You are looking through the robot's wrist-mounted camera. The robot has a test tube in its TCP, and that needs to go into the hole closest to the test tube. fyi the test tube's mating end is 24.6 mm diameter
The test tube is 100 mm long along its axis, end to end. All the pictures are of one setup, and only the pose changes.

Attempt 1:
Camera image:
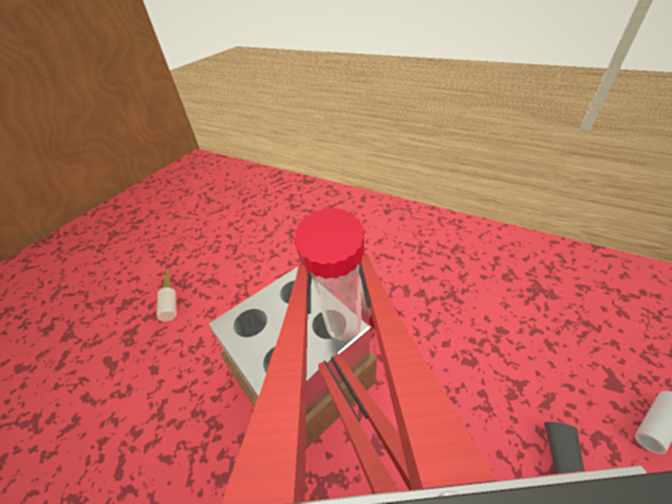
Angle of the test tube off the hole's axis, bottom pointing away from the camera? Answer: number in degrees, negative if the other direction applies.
11
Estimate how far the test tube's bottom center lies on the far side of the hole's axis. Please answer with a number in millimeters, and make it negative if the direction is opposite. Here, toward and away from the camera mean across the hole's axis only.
-9.4
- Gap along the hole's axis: 12.4 mm

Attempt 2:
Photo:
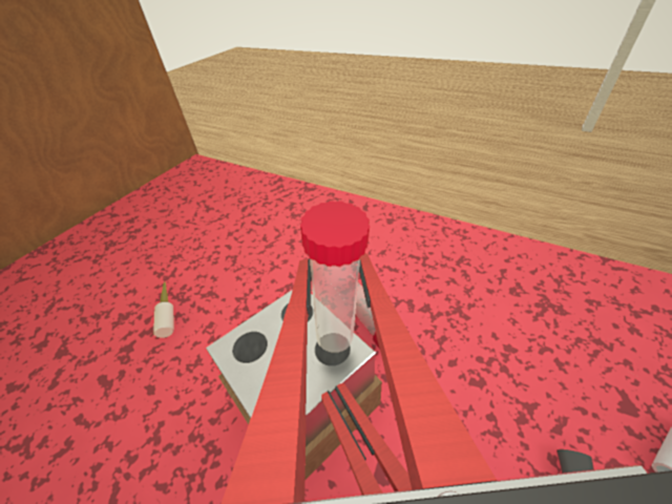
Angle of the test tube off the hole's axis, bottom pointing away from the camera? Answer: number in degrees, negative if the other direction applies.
3
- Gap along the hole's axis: 16.5 mm

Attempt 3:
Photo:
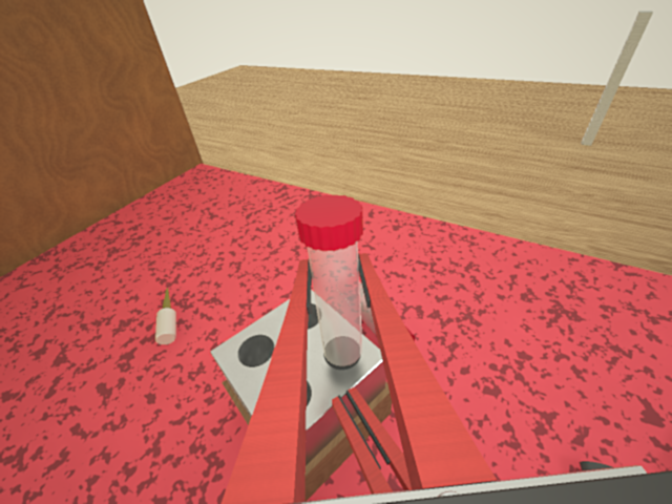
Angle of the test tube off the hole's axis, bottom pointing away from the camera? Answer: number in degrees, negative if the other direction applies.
-6
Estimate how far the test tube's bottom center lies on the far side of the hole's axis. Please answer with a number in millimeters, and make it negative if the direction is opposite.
-5.9
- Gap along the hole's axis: 12.3 mm

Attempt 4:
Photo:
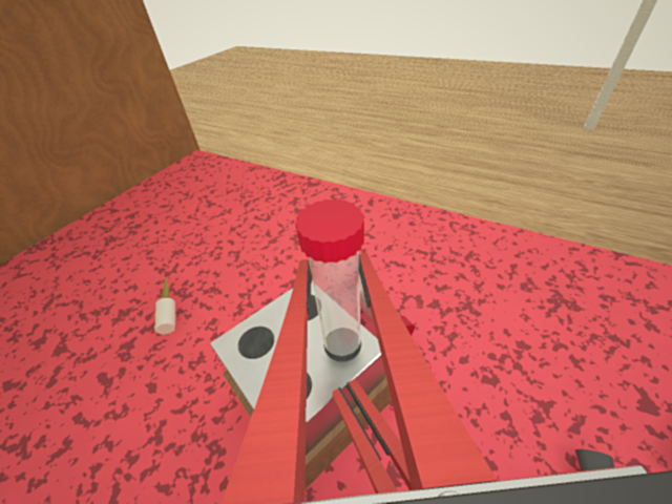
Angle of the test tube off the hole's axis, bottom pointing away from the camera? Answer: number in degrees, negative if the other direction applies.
0
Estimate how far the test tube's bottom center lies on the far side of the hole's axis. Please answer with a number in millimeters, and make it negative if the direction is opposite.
0.0
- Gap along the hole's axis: 6.1 mm

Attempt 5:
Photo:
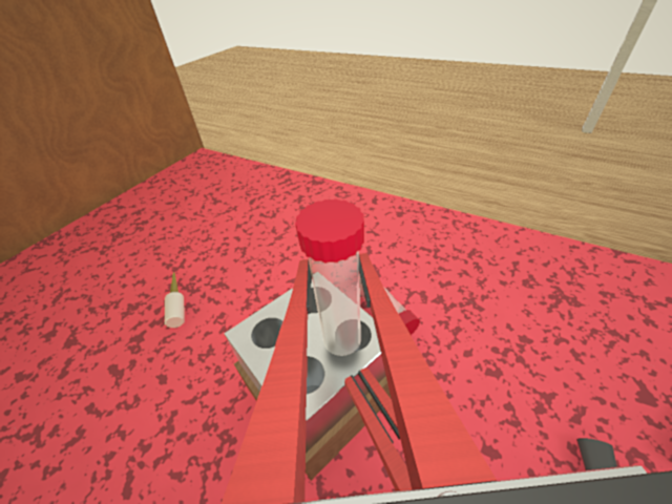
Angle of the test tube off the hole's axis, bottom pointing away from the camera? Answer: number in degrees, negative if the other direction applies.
0
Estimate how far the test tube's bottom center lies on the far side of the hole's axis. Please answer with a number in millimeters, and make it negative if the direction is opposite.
-8.0
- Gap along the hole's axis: 8.1 mm

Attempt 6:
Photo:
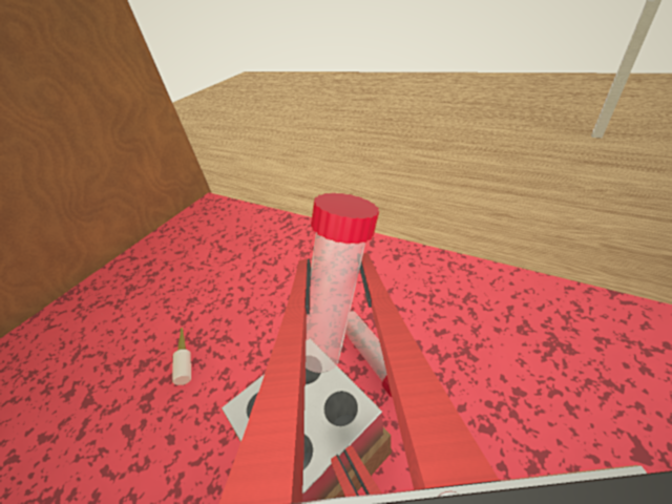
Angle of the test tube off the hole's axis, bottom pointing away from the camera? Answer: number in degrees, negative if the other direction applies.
-8
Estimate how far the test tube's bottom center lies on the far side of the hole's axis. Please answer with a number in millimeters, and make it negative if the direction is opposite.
5.5
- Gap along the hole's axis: 64.5 mm

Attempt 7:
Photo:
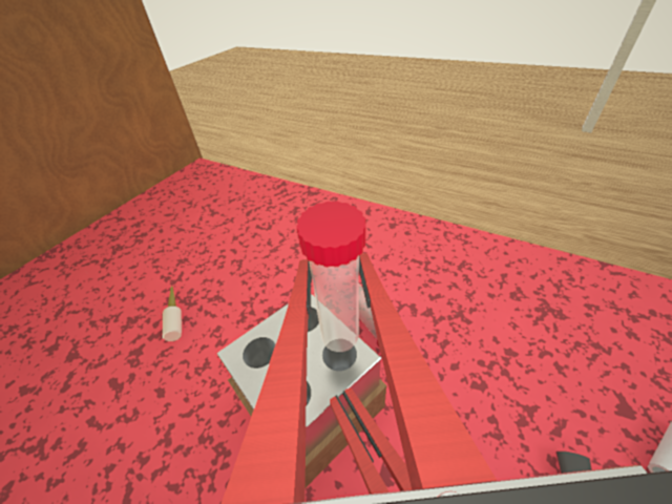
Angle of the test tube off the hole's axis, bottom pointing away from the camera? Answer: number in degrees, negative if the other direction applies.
3
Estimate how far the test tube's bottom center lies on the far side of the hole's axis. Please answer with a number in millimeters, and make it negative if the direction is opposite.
-1.0
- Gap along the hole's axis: 26.8 mm

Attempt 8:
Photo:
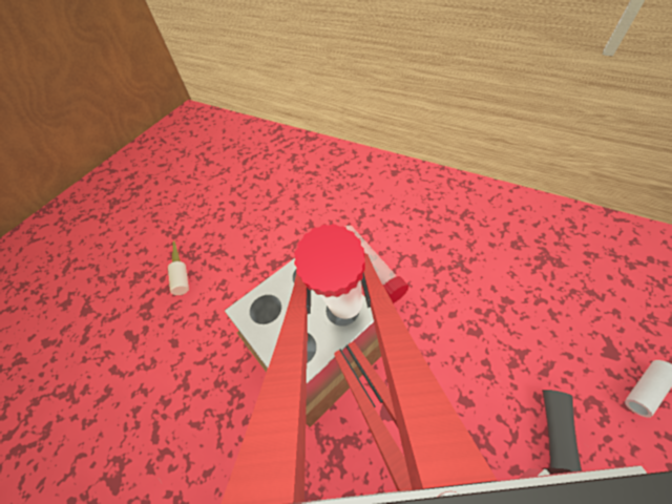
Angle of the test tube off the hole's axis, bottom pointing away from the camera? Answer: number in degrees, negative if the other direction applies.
15
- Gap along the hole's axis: 13.9 mm
